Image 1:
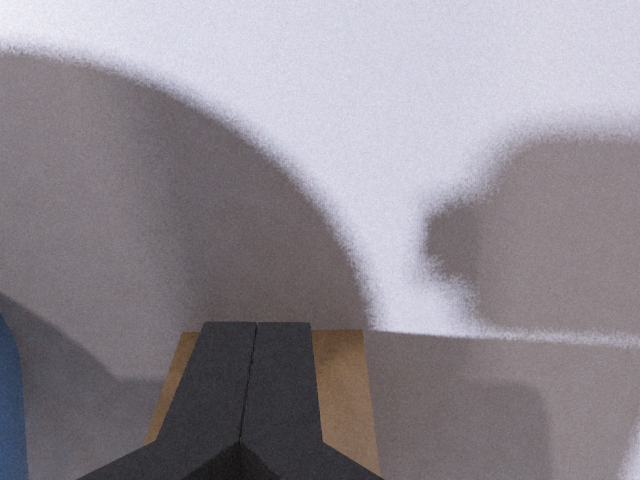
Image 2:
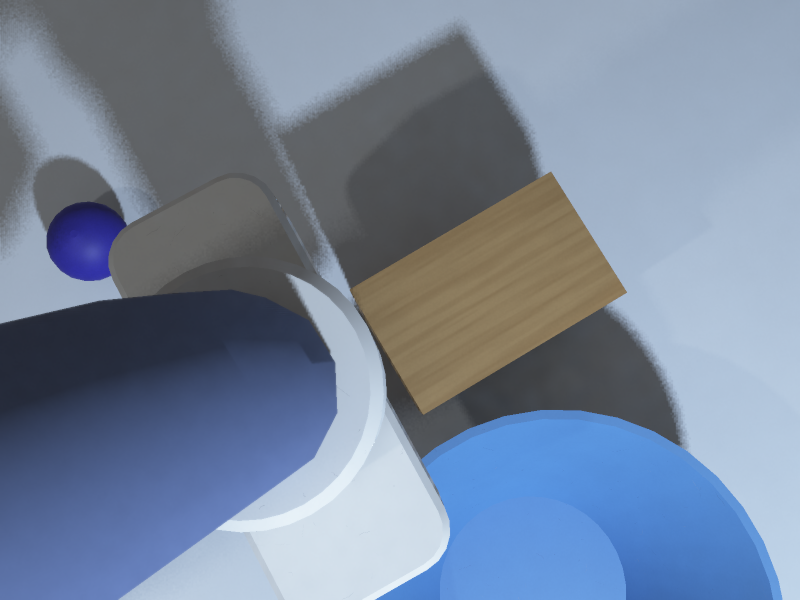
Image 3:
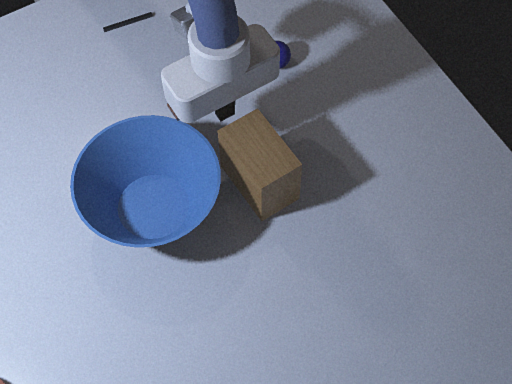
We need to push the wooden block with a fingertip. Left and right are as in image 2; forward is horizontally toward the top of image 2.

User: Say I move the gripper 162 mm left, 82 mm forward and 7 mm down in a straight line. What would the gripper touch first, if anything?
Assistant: Nothing
